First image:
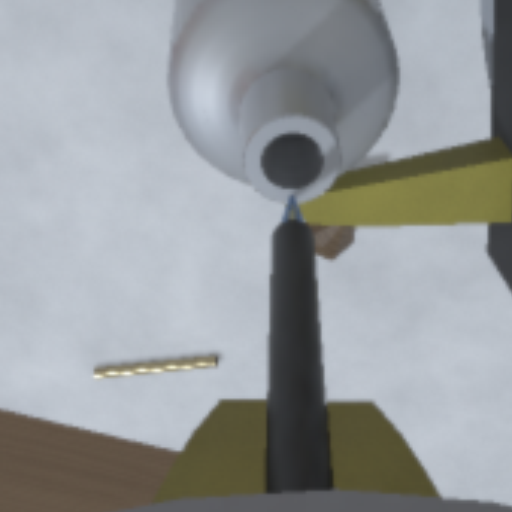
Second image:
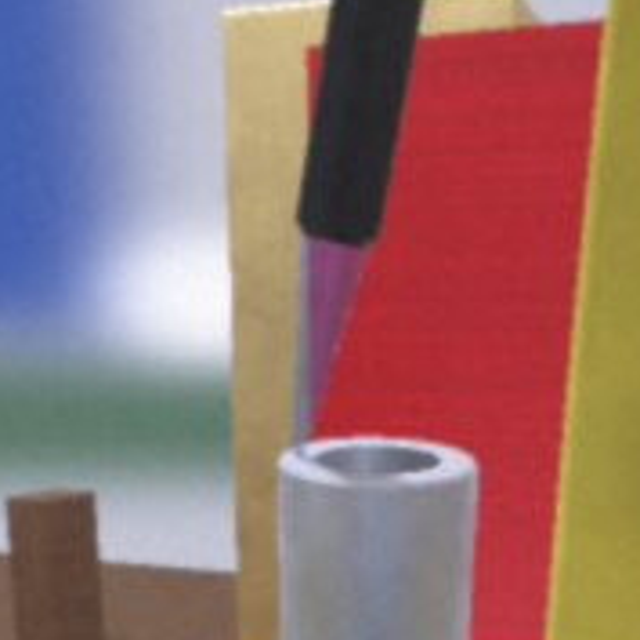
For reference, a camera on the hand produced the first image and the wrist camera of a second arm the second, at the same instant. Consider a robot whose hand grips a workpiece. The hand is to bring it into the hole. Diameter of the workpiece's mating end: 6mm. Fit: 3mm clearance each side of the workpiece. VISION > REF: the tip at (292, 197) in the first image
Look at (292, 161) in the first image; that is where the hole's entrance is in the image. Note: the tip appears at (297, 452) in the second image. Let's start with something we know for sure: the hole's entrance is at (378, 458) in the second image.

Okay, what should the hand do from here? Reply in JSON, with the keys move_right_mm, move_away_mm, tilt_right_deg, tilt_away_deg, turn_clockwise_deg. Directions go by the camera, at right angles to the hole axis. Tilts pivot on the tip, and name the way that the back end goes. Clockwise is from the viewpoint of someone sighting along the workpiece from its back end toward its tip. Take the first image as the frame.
{"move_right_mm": 0.8, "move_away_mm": -7.6, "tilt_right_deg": 2, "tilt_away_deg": 10, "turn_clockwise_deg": 0}
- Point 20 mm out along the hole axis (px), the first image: (298, 220)
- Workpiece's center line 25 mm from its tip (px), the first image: (293, 252)
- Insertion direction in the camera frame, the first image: [-0.07, -0.67, 0.74]
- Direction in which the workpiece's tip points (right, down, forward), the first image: [-0.03, -0.53, 0.85]
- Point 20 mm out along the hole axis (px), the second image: (383, 226)
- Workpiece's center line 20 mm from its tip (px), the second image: (337, 225)
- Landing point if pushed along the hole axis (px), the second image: (297, 454)
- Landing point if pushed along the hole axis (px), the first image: (291, 197)
